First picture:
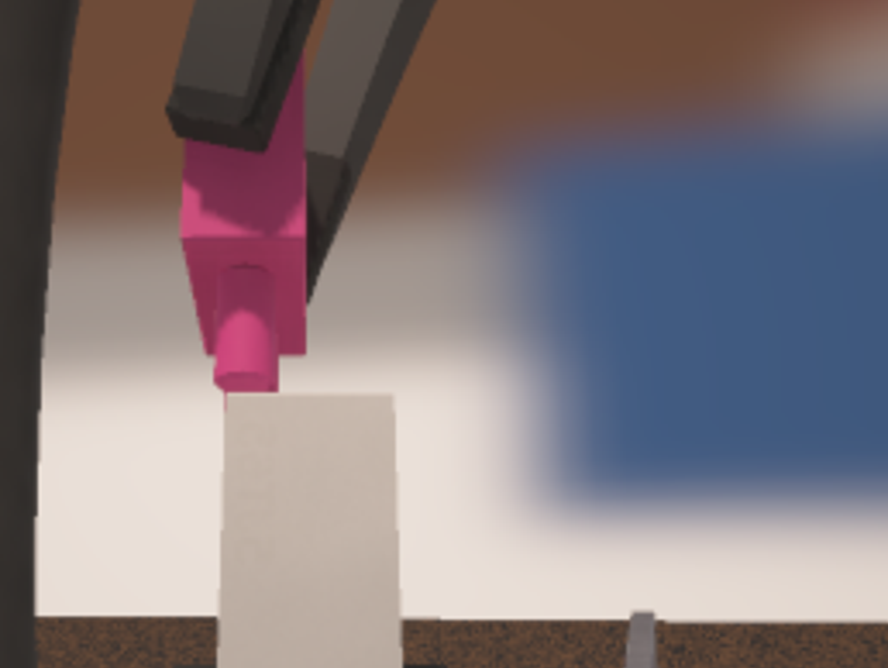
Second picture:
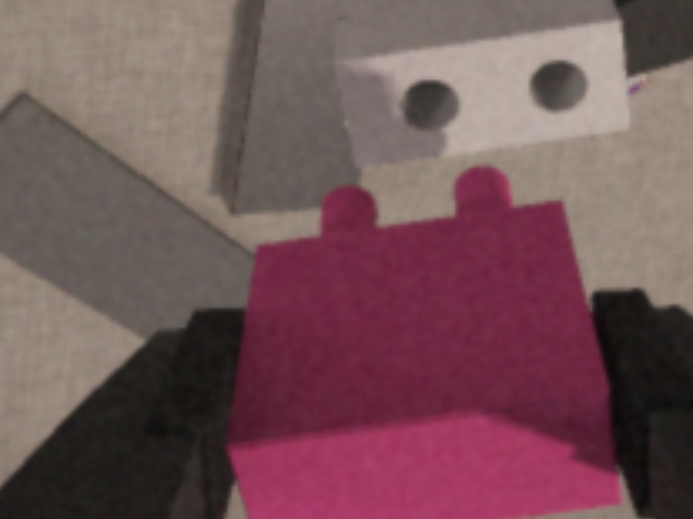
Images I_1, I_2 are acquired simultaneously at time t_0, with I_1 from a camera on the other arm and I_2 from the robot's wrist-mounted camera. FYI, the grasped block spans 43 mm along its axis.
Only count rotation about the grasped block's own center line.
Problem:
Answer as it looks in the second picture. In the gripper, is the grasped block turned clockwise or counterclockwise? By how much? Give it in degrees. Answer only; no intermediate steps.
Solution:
Counterclockwise, 7°
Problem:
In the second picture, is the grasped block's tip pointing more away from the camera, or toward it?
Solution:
Away
